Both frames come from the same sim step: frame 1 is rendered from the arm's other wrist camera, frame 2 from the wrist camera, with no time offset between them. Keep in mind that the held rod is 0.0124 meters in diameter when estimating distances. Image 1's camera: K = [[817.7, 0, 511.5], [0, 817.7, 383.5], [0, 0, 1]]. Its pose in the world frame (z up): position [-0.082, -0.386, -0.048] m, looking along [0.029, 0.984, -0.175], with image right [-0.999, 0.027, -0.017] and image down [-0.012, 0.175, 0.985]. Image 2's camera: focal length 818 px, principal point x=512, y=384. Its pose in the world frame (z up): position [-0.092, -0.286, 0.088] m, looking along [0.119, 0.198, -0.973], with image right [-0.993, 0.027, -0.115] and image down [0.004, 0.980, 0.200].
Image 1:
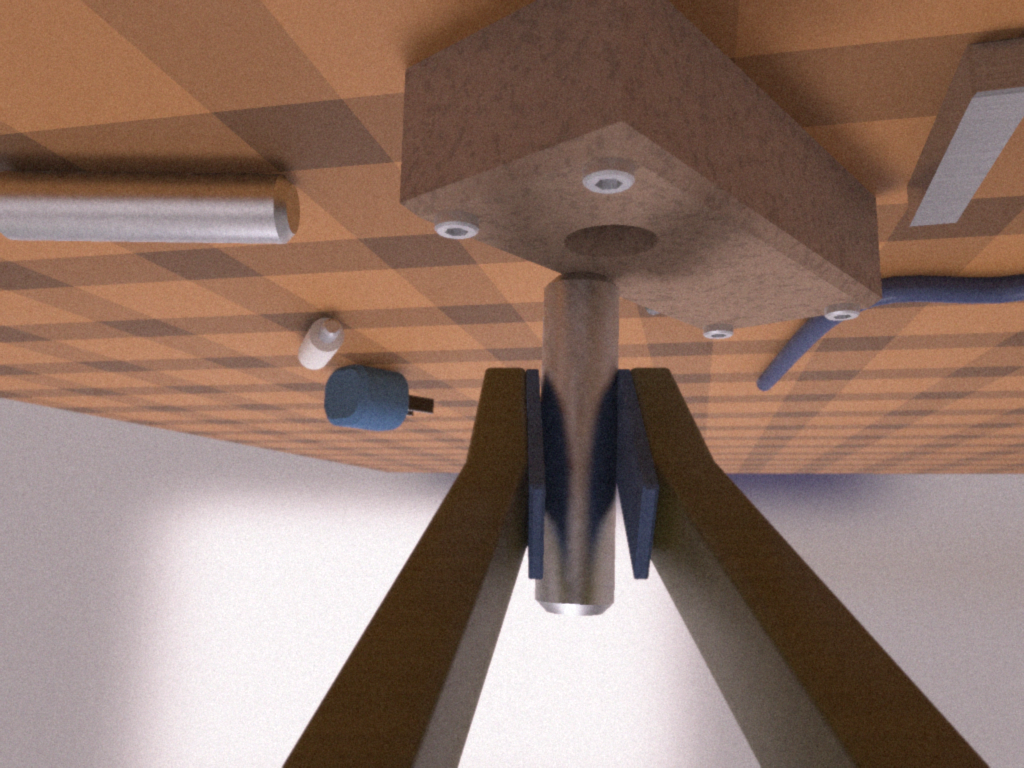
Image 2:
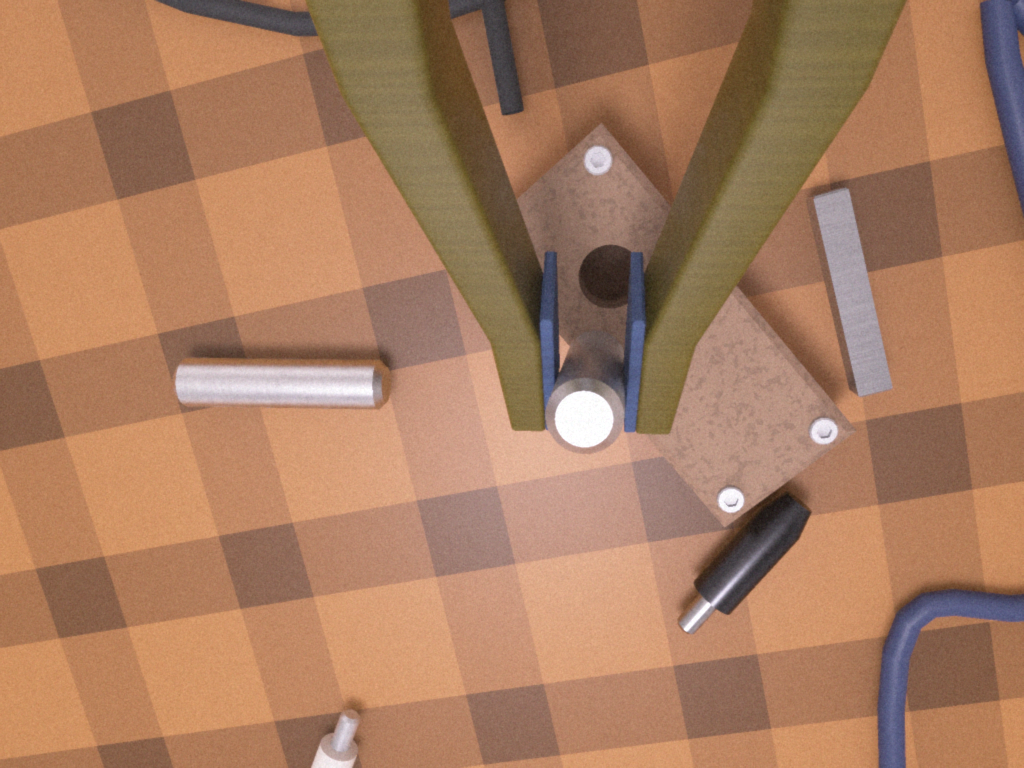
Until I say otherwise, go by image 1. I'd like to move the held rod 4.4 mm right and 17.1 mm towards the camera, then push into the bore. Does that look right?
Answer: Yes. It's already straight, so go ahead.
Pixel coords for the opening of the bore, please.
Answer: x=610, y=241
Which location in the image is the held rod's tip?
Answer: x=581, y=279
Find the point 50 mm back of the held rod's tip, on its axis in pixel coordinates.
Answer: x=574, y=590
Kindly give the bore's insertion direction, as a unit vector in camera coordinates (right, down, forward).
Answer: [0.02, -0.98, 0.17]
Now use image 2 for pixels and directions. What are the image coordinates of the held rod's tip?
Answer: x=596, y=357
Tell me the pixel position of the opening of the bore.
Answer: x=610, y=276
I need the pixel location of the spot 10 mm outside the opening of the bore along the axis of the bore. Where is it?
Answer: x=610, y=280
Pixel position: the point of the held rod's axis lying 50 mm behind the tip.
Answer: x=585, y=413
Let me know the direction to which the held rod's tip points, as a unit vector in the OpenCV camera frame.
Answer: [0.13, -0.21, 0.97]
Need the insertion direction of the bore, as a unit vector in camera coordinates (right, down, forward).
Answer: [0.12, -0.20, 0.97]
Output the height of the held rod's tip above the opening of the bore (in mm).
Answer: 0.3 mm
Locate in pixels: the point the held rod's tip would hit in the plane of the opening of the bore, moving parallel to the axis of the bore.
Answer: x=596, y=357
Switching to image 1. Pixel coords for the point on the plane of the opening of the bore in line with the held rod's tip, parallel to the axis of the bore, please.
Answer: x=581, y=278
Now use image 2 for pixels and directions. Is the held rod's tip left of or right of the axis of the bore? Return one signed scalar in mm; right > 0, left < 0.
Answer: -2.7
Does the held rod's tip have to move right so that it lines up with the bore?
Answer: yes
